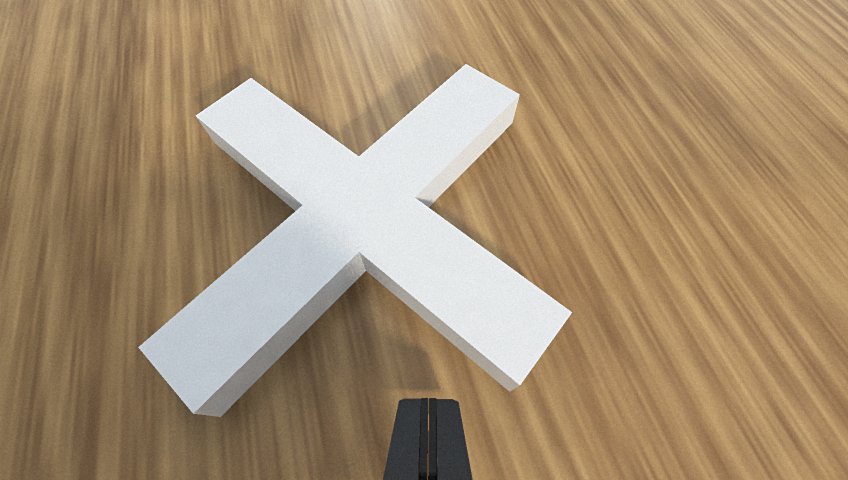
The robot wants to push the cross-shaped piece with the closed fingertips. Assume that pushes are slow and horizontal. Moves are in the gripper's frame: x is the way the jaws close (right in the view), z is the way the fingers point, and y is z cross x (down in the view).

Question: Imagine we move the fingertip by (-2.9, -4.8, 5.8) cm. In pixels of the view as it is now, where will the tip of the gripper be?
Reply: (355, 190)

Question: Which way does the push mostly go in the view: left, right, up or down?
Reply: up

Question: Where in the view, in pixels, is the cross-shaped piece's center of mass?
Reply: (362, 213)

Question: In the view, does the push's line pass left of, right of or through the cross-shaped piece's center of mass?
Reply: Through it

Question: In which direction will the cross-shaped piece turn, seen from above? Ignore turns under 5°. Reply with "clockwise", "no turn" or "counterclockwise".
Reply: no turn
